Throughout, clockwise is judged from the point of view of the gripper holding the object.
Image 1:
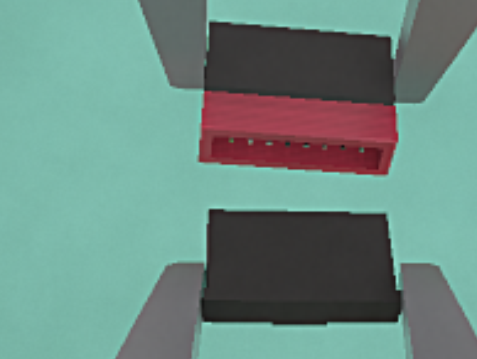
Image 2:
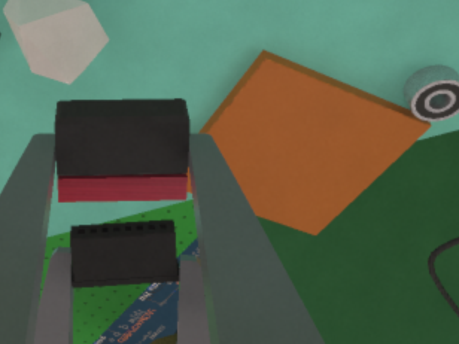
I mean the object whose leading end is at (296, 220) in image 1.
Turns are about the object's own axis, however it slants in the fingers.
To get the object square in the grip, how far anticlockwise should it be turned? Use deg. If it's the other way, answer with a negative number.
6
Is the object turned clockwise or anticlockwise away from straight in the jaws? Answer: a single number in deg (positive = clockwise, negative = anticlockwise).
6
